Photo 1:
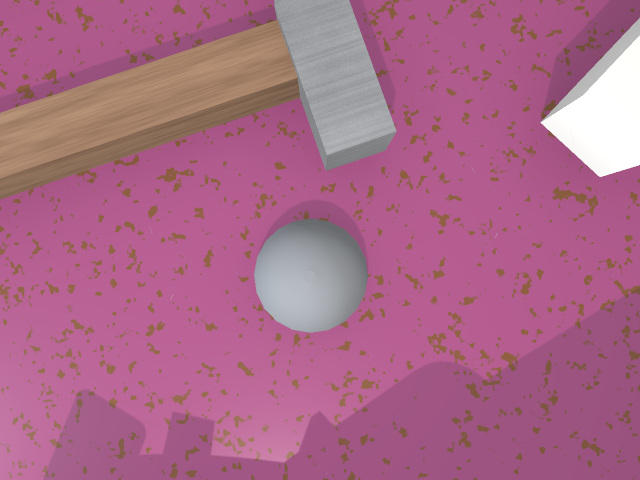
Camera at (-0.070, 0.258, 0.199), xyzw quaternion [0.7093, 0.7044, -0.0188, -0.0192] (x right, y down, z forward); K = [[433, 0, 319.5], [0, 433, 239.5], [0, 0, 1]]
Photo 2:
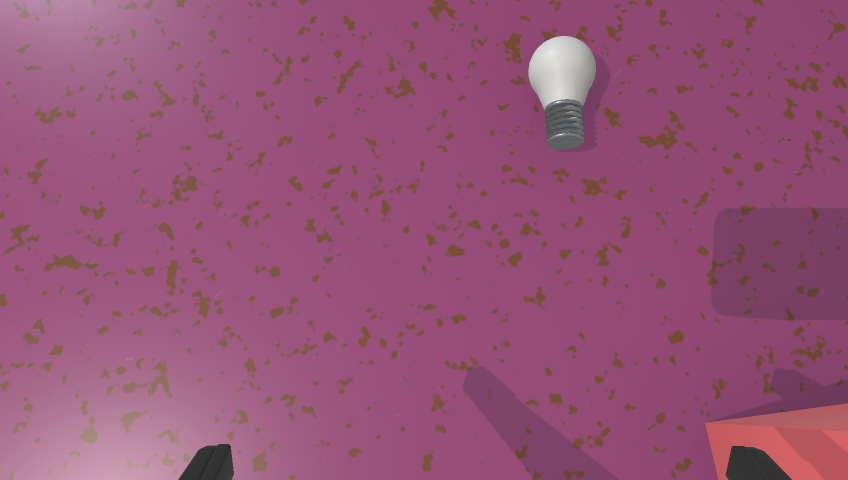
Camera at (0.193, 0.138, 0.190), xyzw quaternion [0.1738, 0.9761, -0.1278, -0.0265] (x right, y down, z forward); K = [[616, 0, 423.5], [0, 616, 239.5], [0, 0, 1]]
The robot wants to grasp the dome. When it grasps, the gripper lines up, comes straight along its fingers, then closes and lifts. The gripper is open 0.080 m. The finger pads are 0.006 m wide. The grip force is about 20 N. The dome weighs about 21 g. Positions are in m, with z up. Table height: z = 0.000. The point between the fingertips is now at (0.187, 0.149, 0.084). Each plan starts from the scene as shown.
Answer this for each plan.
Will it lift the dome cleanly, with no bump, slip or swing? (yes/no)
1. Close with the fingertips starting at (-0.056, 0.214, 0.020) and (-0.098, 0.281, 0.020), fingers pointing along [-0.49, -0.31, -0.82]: no
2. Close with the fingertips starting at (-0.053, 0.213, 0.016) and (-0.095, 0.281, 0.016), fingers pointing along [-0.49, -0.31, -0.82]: no
